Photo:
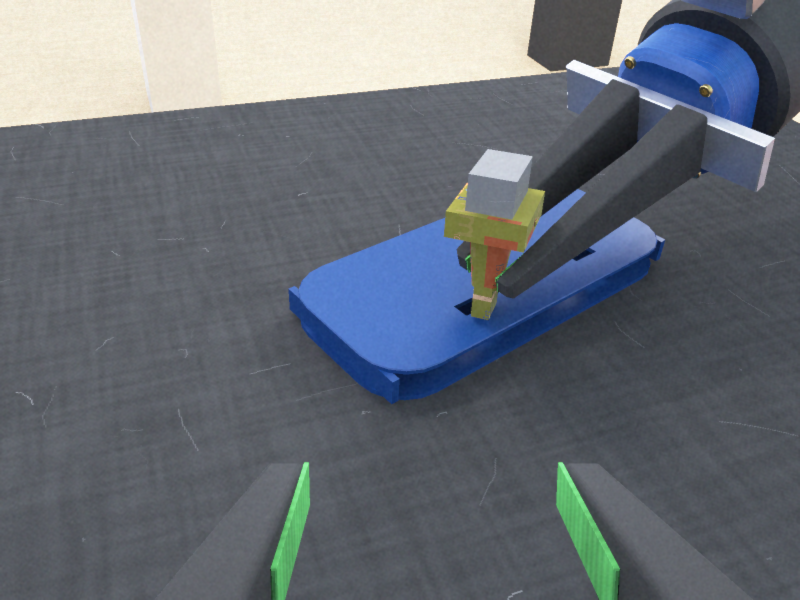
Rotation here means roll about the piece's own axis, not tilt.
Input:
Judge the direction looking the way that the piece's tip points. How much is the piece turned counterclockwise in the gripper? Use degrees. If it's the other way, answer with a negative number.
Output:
29

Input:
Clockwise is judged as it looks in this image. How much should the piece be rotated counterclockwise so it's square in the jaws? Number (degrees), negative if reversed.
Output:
-29

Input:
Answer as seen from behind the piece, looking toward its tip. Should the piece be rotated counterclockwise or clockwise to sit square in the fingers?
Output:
Clockwise
